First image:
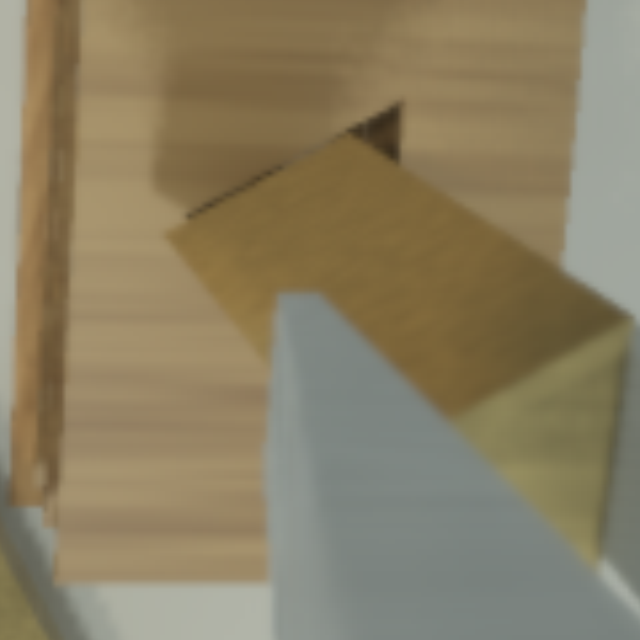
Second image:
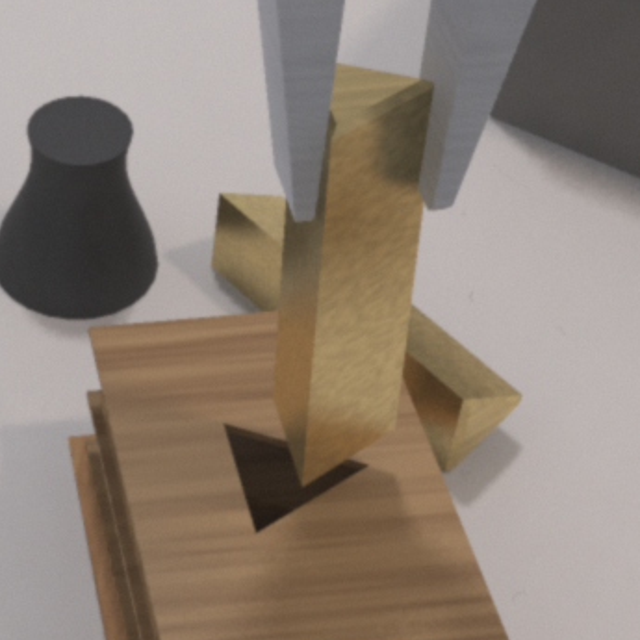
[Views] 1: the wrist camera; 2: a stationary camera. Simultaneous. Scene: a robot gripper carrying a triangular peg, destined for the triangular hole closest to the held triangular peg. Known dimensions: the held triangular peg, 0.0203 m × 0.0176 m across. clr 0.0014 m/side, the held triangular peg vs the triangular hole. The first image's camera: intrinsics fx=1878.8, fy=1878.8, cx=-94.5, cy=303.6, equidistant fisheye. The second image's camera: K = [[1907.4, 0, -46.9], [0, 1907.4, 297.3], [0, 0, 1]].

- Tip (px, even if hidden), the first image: [279, 233]
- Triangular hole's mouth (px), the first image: [325, 220]
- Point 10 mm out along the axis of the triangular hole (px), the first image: [348, 242]
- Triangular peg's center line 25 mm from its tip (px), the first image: [348, 298]
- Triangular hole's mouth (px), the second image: [282, 472]
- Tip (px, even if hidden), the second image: [322, 442]
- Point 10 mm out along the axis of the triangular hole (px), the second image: [288, 429]
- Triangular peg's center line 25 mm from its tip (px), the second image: [333, 326]
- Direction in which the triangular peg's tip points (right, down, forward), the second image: [0.06, 0.75, 0.65]
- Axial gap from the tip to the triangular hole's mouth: 6.1 mm
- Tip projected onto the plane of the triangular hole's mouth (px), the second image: [318, 469]
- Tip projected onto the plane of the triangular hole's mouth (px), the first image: [267, 220]

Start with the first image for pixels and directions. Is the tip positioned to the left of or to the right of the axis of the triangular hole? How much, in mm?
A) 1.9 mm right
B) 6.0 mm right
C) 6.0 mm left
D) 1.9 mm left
C

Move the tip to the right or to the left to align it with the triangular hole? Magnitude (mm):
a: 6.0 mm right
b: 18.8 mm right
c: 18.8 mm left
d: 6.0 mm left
a
